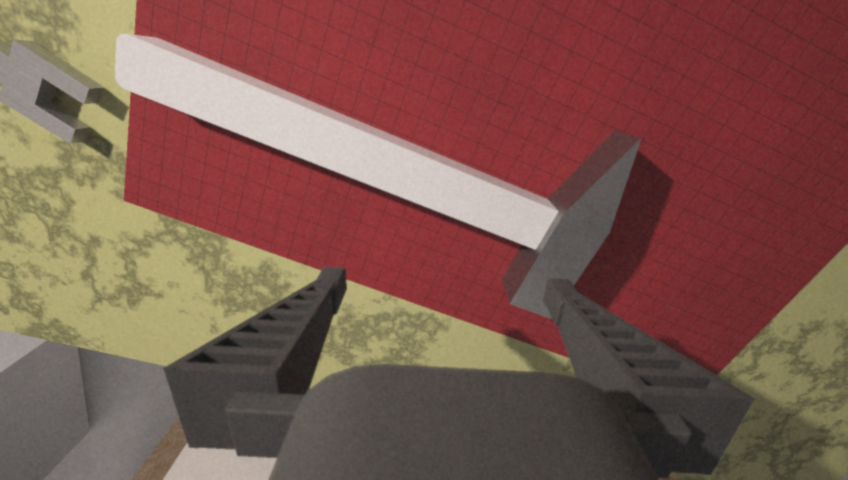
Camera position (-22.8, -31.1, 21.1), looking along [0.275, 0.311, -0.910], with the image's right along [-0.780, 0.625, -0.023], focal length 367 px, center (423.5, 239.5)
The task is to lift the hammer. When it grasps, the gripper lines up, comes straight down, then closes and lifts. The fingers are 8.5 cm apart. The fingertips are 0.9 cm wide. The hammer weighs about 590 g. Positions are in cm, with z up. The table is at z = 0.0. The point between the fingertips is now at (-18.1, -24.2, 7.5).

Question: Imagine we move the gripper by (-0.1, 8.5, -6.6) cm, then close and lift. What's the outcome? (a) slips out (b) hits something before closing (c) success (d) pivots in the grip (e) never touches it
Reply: e

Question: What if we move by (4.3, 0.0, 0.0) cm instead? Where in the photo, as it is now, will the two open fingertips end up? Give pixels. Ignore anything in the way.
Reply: (279, 329) and (463, 338)

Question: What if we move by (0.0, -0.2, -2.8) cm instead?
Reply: (356, 248) and (527, 257)

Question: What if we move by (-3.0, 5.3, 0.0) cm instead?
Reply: (476, 324) and (664, 334)

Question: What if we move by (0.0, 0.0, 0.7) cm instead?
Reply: (343, 288) and (549, 298)
